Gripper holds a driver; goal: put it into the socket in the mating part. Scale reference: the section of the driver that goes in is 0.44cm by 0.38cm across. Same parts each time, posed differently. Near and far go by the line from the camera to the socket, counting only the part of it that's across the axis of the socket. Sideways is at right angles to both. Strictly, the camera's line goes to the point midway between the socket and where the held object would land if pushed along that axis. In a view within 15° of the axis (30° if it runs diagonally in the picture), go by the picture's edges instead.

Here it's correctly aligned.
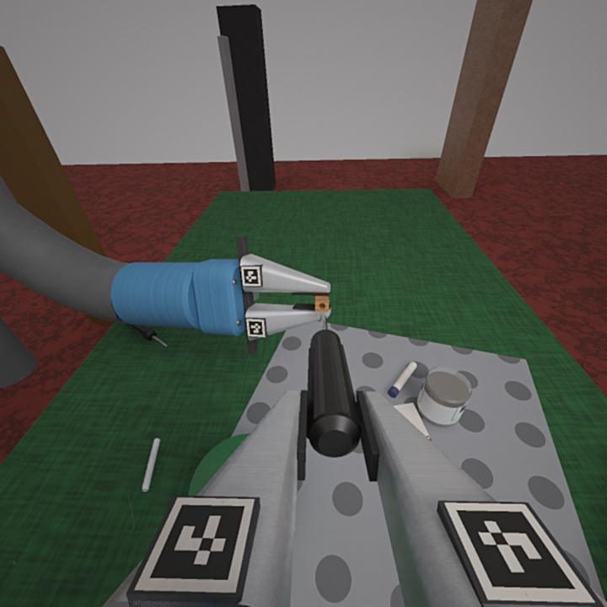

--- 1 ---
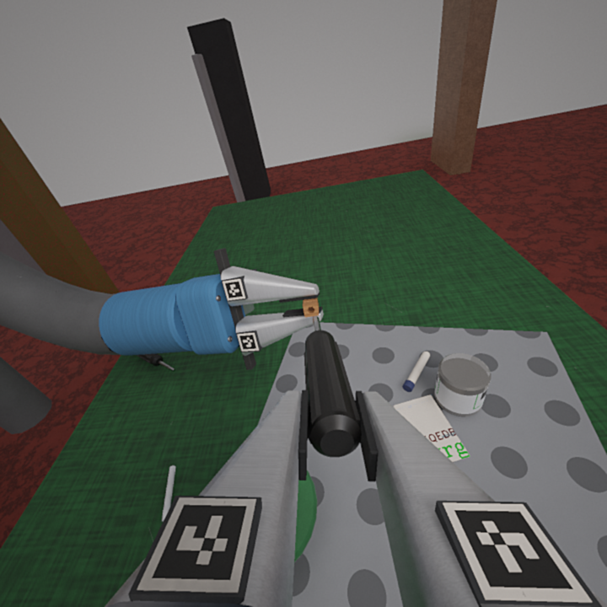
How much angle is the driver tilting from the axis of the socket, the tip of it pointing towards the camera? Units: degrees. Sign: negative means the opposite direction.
0
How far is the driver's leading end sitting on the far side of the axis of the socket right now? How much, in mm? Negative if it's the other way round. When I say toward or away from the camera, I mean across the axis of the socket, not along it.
+2.0

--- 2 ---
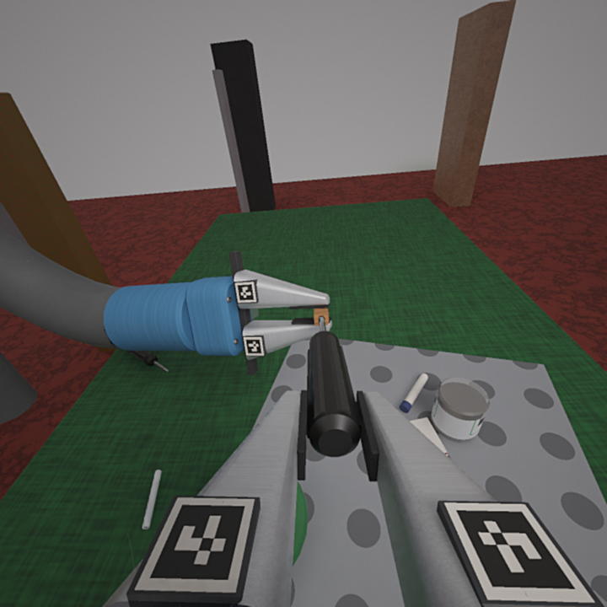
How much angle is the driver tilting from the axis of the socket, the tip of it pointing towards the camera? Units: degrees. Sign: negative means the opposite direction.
+2
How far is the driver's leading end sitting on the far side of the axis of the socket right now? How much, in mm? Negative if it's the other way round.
-2.9

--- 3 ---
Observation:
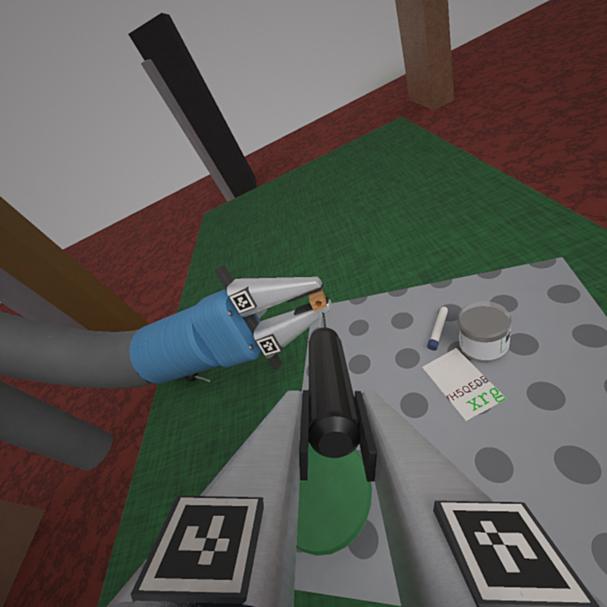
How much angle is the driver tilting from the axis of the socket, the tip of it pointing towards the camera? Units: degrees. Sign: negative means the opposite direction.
-3
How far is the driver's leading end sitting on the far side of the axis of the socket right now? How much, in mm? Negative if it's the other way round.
-0.1

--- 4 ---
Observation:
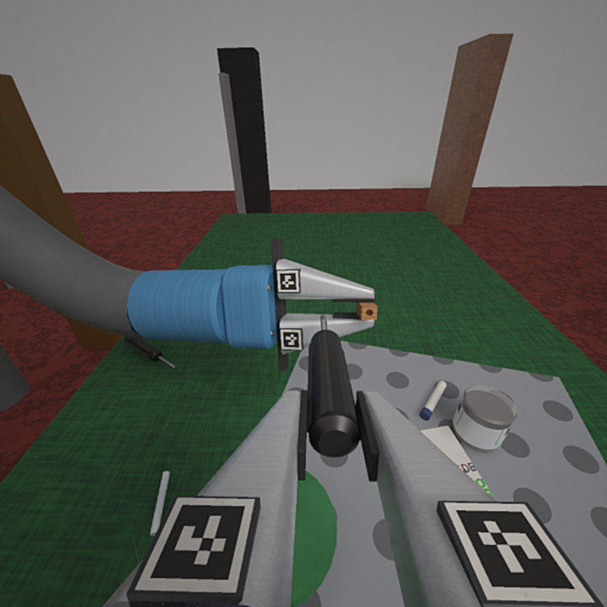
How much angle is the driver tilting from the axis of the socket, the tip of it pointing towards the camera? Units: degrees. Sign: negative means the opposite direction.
+4

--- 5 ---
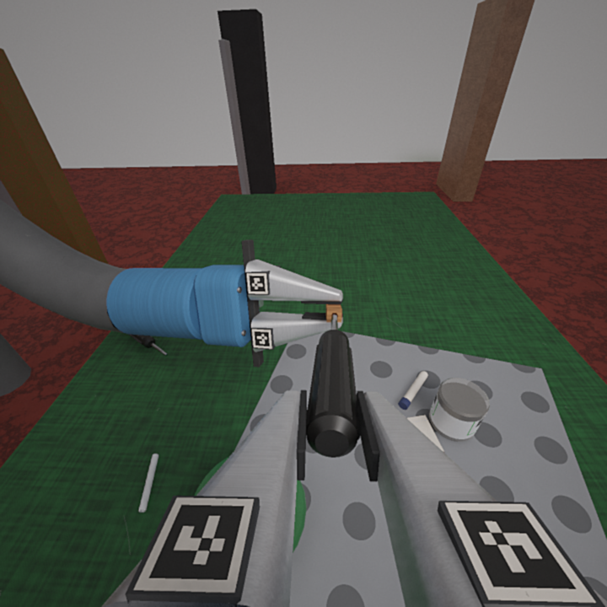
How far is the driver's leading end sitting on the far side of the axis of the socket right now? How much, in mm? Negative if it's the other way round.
-1.4

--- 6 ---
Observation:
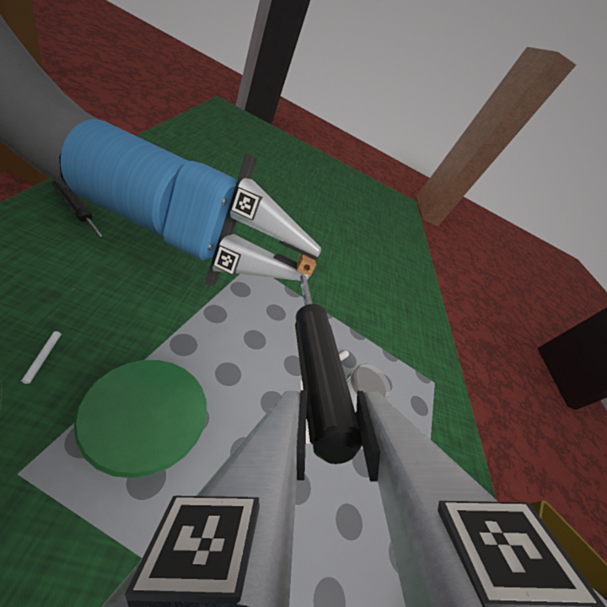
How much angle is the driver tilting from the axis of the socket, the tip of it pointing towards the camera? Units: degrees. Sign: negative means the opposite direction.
+11
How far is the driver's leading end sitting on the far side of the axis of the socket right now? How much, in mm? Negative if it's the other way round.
-1.4
